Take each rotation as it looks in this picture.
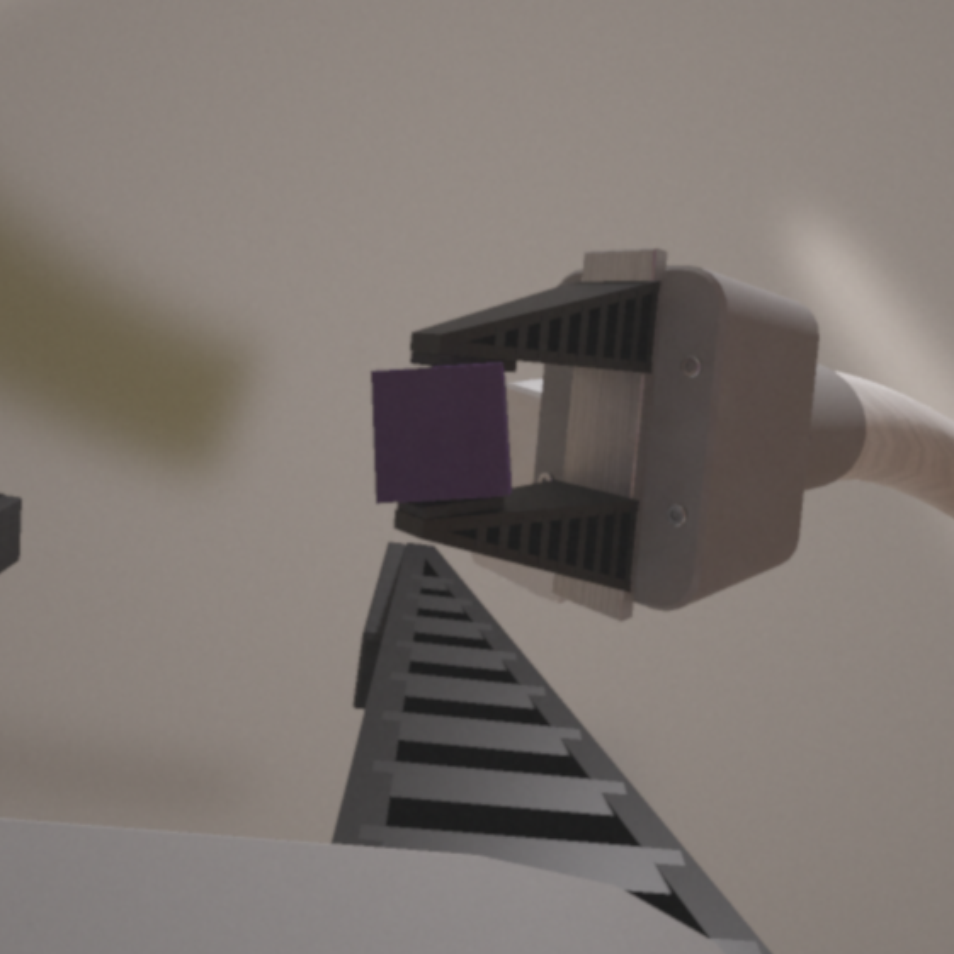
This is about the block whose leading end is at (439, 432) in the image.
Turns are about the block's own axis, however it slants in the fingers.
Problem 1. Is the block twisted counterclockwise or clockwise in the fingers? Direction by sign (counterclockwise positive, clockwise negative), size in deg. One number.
+9
